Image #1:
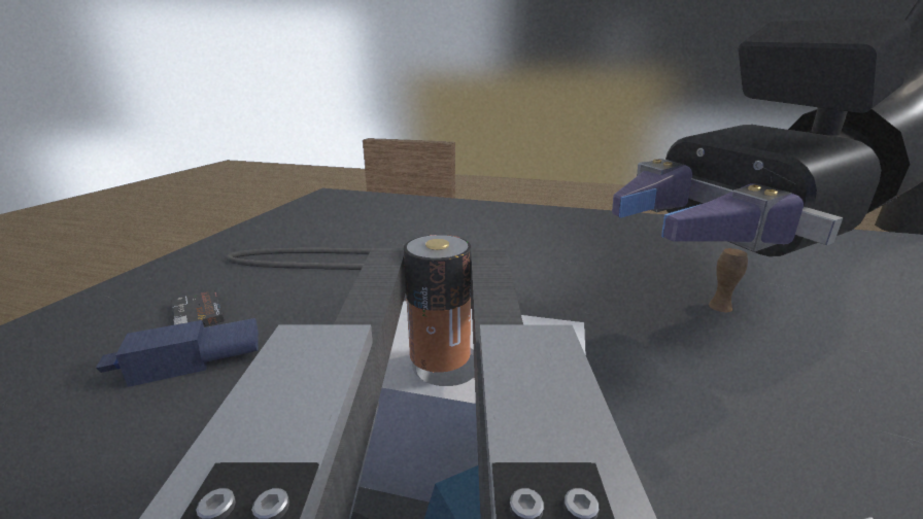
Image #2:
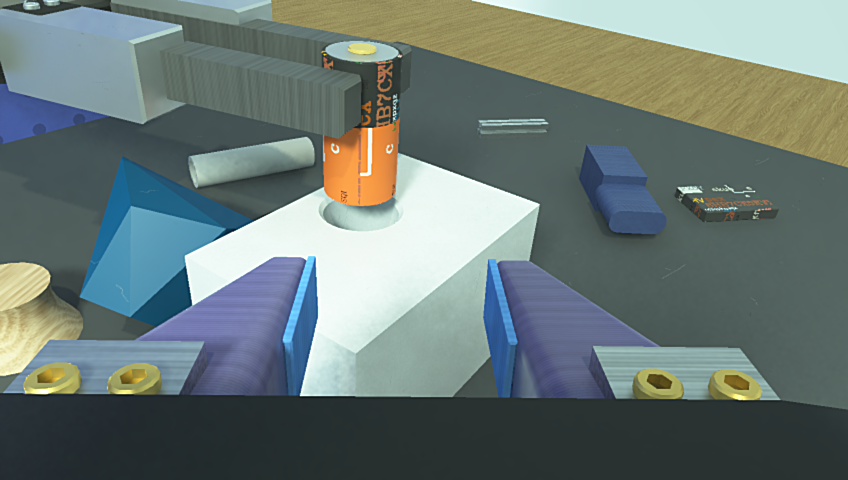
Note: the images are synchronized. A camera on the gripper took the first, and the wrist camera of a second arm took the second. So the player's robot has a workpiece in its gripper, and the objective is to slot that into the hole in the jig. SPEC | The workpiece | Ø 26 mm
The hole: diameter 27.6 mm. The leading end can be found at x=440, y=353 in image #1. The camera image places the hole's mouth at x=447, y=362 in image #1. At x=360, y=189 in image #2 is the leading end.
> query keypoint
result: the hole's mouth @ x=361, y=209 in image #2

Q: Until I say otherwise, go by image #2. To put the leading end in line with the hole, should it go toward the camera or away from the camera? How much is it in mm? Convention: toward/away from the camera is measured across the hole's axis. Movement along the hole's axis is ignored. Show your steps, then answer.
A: Image #2: leading end at x=360, y=189, hole at x=361, y=209
Image #1: leading end at x=440, y=353, hole at x=447, y=362
Let g be the gap along the axis, d the offset away from image #2's camera, and s the offset to the right in image #2
s ≈ -0.5 mm
In image #2 it looks 7.3 mm out along the axis: 0.87 g + 0.49 d = 7.3
In image #1 it looks -3.0 mm across the axis (right is positive): -0.91 d - 0.41 s = -3.0
Solving: g = 6.4 mm, d = 3.5 mm
=> 3.5 mm toward
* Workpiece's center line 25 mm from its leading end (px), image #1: x=438, y=302
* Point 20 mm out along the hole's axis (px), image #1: x=446, y=324
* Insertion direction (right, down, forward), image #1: [0.00, 0.92, 0.40]
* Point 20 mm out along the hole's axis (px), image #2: x=362, y=159
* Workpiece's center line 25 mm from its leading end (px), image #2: x=361, y=124
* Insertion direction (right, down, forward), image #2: [-0.07, 0.85, 0.53]
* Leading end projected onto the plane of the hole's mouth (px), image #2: x=359, y=204
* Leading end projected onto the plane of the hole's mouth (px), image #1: x=440, y=365
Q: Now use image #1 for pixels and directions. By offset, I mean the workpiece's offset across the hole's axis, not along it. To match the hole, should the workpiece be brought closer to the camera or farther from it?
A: Farther
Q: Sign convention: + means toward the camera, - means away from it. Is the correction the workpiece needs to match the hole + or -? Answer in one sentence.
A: The correction is -.
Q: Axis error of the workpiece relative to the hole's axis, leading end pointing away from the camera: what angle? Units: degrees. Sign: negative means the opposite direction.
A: 0
